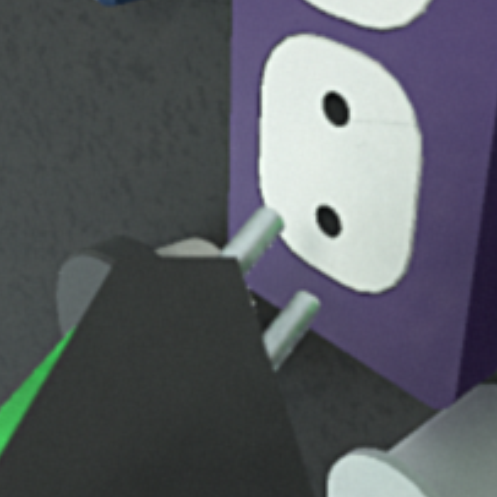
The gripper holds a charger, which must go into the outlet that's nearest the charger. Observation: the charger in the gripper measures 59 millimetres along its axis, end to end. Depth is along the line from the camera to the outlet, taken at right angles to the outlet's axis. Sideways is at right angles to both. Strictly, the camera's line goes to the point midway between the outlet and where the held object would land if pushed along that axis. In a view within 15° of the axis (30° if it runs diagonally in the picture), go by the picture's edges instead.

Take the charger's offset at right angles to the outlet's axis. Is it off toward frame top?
No
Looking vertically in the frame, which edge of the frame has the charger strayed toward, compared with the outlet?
The bottom edge
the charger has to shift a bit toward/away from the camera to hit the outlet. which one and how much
away, 2 mm
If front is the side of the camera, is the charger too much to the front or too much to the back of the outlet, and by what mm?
Too much to the front, 2 mm.
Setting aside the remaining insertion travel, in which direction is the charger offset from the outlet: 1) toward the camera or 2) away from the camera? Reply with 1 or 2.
1
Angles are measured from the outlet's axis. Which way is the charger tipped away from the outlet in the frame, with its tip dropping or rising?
rising
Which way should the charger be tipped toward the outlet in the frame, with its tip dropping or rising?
dropping
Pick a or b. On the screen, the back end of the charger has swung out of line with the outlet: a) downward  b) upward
a
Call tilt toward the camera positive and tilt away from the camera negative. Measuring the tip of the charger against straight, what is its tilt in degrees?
+13.7°
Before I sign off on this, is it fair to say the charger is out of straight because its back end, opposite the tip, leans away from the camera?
Yes
